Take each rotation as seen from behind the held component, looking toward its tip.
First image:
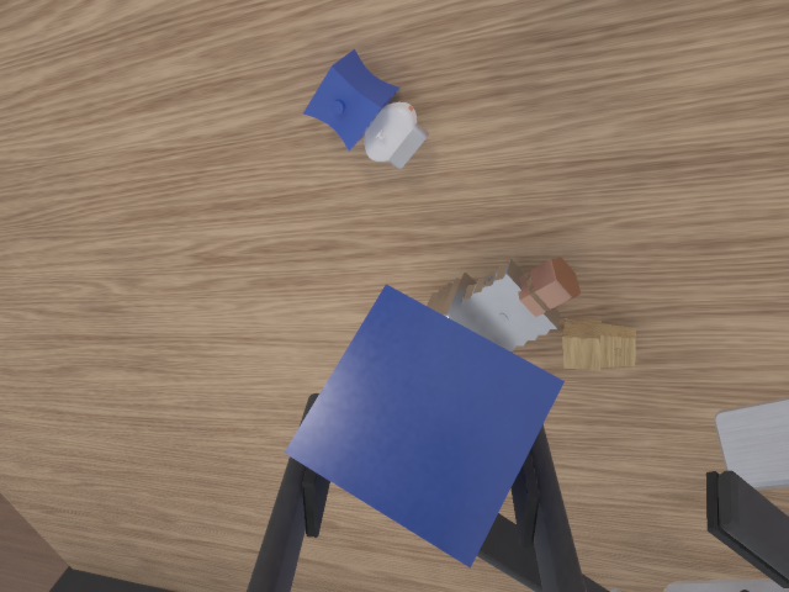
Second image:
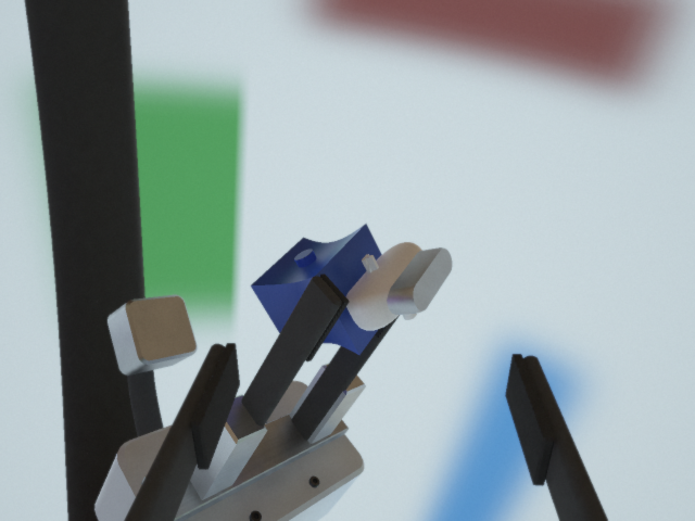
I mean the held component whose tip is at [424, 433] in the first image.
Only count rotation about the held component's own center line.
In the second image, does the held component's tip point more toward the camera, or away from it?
Toward
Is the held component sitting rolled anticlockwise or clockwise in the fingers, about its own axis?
Clockwise
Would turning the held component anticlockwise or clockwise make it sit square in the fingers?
Anticlockwise
